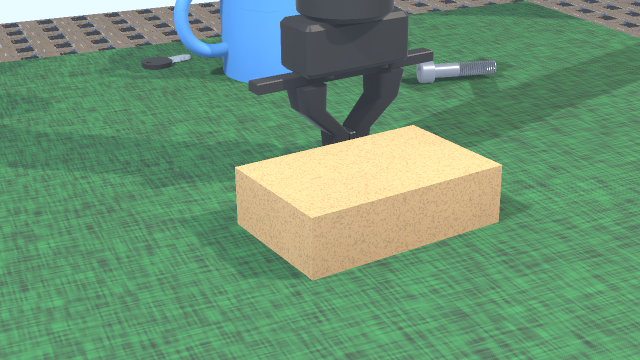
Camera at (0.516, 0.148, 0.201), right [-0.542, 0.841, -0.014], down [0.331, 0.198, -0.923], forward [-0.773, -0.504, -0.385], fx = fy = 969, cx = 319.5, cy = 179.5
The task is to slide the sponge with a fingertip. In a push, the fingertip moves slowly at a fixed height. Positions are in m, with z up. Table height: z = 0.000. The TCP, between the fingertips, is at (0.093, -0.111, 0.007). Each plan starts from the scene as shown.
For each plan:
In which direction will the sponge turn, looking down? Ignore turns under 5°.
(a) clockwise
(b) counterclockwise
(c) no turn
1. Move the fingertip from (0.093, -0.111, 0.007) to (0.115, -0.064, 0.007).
a
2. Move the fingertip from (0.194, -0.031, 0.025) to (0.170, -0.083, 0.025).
a
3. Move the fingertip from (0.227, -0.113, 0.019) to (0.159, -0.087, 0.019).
a
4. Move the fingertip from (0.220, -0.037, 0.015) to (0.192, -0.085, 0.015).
a
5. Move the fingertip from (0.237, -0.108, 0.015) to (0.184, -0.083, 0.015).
c
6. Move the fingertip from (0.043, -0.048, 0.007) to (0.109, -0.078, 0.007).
b
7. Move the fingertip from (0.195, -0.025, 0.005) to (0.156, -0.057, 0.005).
c
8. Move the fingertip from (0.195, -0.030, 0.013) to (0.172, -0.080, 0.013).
a
